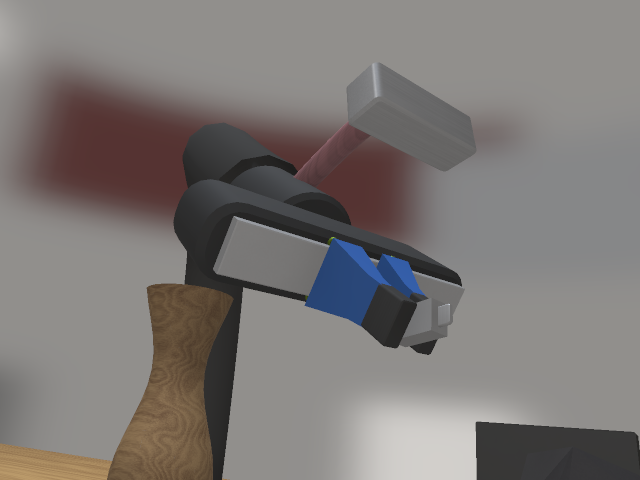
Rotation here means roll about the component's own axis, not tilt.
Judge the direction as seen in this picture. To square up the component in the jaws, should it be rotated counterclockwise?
Yes
